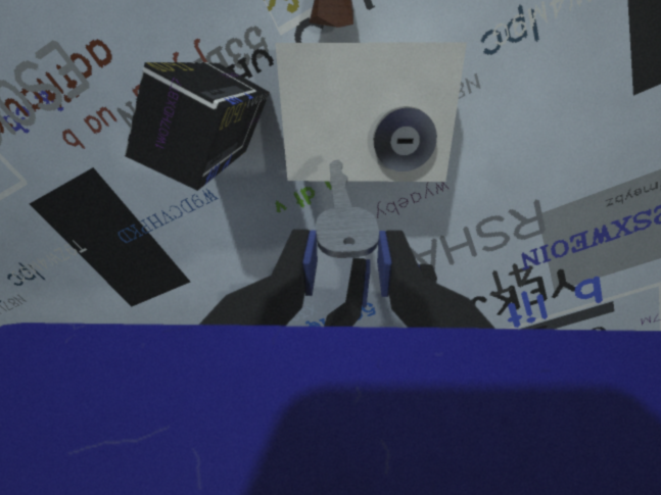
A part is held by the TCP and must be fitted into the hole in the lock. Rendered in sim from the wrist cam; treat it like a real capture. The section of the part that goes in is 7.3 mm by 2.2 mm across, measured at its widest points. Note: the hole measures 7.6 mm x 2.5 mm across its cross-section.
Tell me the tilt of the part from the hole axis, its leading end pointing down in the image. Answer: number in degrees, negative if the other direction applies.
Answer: -17.8
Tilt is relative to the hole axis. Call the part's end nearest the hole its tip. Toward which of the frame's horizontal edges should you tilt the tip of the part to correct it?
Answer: Toward the bottom edge
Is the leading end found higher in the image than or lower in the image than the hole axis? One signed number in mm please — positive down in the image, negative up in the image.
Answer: 7.2
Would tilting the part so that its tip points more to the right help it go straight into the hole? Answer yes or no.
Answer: yes
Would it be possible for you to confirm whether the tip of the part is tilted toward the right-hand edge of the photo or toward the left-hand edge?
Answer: It is tilted toward the left-hand edge.
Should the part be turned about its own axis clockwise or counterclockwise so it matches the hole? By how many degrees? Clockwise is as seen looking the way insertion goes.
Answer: Counterclockwise, 0.5°
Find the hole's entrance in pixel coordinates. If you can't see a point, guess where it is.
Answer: [405, 141]
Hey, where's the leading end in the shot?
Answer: [336, 162]
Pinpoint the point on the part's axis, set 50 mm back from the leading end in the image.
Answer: [348, 243]
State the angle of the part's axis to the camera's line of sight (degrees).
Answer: 33.5°
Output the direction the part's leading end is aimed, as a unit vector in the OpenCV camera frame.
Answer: [-0.10, -0.71, 0.69]
